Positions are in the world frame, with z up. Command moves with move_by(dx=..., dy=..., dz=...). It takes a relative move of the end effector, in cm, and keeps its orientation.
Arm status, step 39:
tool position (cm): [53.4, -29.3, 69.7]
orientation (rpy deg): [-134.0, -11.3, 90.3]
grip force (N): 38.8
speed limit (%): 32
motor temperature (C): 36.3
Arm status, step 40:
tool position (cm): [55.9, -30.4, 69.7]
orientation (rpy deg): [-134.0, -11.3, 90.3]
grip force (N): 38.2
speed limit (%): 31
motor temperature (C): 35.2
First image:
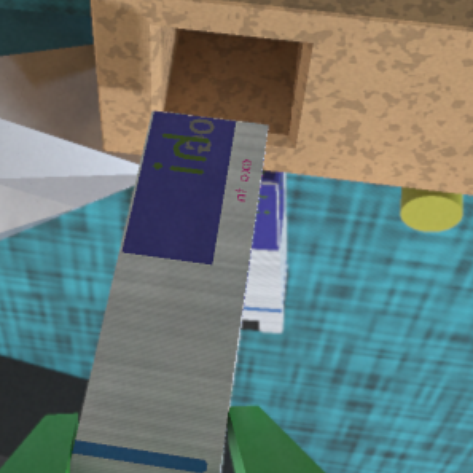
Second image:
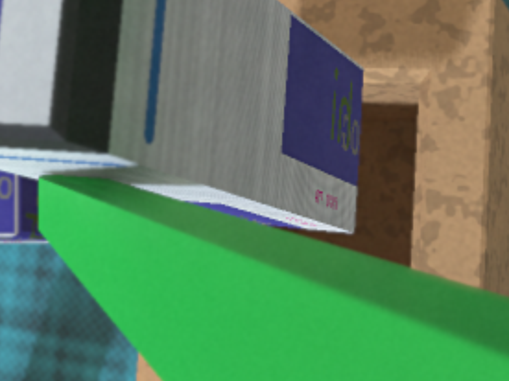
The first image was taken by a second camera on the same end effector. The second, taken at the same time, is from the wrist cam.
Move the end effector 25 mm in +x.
move_by(dx=2.5, dy=0.0, dz=0.0)
